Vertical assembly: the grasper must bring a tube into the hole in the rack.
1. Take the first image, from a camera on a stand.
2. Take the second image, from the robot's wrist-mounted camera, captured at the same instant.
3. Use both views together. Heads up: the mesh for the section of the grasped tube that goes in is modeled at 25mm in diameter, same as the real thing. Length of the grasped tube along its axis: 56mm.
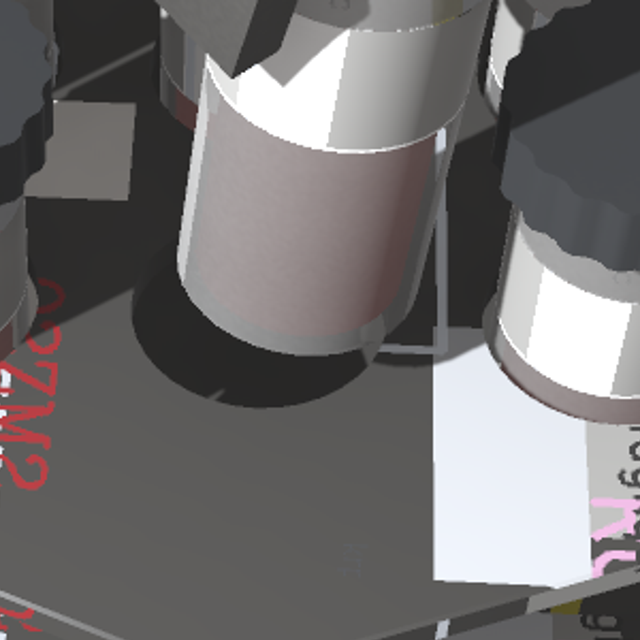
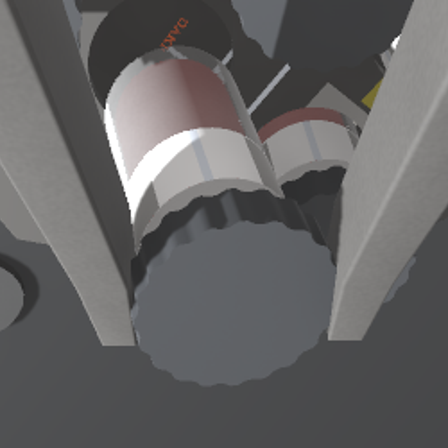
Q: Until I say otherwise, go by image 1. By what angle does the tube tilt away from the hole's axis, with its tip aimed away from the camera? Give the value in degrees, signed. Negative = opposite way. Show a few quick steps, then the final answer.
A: If it were straight, the tube would be seen about 44° from end-on
It's seen about 47° from end-on
Its rear end leans 47 - 44 = 3° further from the camera, so its tip points nearer to the camera
Final answer: -3
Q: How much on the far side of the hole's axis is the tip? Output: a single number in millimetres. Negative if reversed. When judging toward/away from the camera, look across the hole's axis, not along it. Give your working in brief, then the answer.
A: Image 1: tip at [296, 274], hole at [259, 309]
Image 2: tip at [171, 110], hole at [161, 66]
Let g be the gap along the axis, d the offset away from image 1's camera, and s the offset to the right in image 1
s ≈ 3.6 mm
In image 1 it looks 3.8 mm out along the axis: 0.68 g + 0.73 d - 0.01 s = 3.8
In image 2 it looks 7.6 mm out along the axis: 0.45 g - 0.6 d + 0.66 s = 7.6
Solving: g = 8.3 mm, d = -2.5 mm
Final answer: -2.5
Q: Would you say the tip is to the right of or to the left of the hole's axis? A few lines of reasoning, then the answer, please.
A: Tip at [296, 274], hole at [259, 309]
Gap along the axis ≈ 8.3 mm
Pushed straight in, it lands at [291, 329]
Its miss has a component of 33.7 px to the right
Scale that way ≈ 9.45 px/mm
Offset = 33.7 / 9.45 = 3.6 mm
Final answer: Right
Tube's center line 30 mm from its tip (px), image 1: [342, 40]
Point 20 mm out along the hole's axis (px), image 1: [269, 171]
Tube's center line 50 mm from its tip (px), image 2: [229, 284]
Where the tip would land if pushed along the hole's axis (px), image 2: [167, 87]
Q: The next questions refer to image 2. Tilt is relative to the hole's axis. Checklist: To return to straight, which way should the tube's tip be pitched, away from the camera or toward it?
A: The tip should be pitched 2° away from the camera.
